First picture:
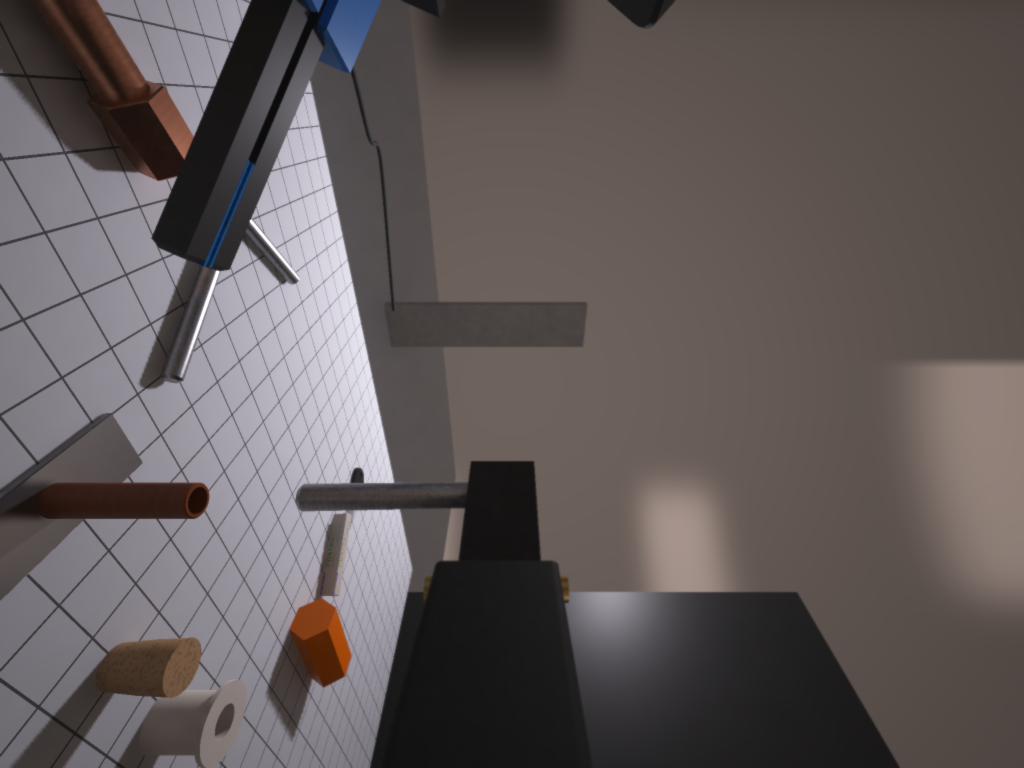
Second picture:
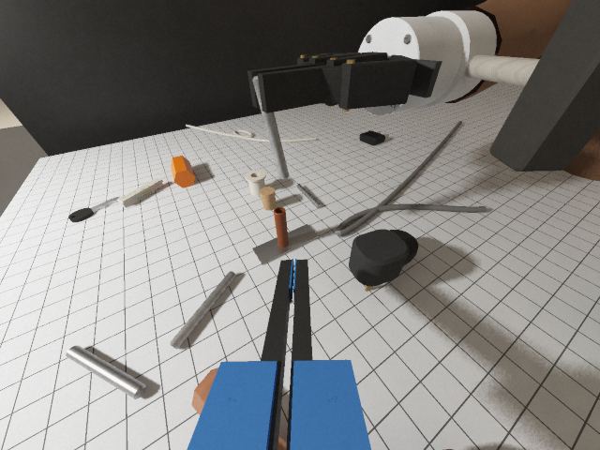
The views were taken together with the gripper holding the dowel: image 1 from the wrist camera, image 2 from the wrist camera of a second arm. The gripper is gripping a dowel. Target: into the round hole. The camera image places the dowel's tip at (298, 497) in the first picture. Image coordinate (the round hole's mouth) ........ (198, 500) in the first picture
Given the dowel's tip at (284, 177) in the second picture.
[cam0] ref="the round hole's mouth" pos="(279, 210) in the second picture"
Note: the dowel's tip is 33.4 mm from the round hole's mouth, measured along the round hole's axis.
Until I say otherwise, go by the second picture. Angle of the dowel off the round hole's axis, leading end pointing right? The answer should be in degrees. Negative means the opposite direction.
9

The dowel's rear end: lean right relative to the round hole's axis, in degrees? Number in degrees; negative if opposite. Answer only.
-9

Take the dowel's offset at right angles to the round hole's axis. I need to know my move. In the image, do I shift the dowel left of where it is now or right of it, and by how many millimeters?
Left of it, 7 mm

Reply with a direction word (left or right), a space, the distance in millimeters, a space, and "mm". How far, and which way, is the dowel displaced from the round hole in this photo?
right 7 mm

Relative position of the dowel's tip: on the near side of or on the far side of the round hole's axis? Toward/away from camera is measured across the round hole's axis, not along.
Near side

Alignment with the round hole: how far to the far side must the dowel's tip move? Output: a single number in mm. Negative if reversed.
4

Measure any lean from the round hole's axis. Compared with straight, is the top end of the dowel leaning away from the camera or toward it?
Away

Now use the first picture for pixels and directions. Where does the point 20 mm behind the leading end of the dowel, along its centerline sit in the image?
(373, 496)

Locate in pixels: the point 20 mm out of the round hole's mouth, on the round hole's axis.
(265, 500)

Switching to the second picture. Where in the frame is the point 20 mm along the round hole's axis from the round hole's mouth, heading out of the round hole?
(277, 190)

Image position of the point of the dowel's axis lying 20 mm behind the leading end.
(278, 152)

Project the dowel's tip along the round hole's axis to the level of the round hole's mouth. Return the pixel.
(287, 212)

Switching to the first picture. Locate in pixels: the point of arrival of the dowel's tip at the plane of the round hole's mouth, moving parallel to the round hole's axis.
(178, 497)
